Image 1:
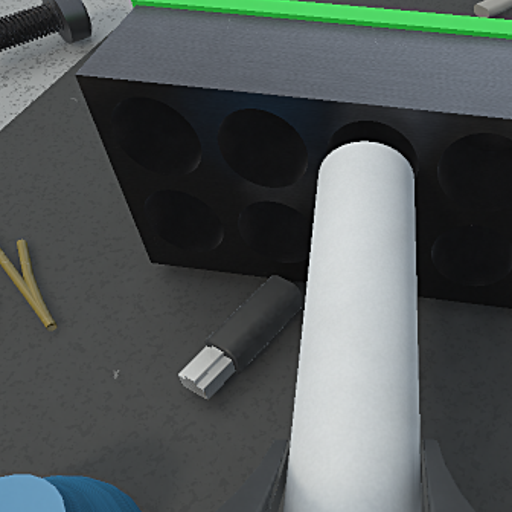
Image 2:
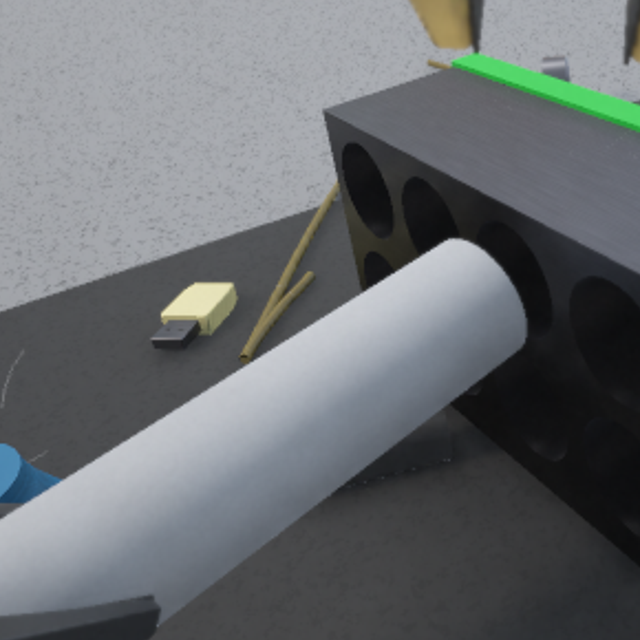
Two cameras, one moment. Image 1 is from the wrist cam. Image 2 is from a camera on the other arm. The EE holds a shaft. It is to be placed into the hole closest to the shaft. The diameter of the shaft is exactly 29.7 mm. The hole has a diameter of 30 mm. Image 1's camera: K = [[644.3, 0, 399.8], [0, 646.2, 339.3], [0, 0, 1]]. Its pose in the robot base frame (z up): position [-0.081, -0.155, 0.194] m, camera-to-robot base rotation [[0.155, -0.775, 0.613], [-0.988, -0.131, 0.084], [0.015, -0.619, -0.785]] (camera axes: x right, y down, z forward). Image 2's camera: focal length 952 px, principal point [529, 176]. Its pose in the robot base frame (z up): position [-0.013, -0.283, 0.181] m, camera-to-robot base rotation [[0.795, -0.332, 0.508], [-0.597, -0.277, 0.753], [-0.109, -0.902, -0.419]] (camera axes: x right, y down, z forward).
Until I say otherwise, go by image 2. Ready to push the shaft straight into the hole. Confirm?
Not yet. Tilt the shaft's rear end 7.7° toward the top of the picture and 5.7° away from the viewer, pivoting on its tip. Then slide it straight in.

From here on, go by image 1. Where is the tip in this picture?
[366, 181]

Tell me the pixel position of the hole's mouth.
[372, 162]

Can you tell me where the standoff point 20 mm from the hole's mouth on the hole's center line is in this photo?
[359, 202]

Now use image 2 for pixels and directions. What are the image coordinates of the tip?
[479, 297]

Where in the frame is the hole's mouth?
[512, 280]

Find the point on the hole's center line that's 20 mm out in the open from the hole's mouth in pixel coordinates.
[440, 315]

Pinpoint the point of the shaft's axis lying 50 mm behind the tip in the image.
[296, 423]

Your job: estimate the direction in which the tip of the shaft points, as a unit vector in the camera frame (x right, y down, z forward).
[0.68, -0.42, 0.60]

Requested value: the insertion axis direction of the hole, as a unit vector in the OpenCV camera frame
[0.79, -0.33, 0.51]

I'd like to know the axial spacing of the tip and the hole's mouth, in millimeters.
9 mm

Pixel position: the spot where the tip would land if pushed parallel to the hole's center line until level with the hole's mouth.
[512, 280]

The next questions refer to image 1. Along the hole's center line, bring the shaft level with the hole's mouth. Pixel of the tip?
[372, 162]
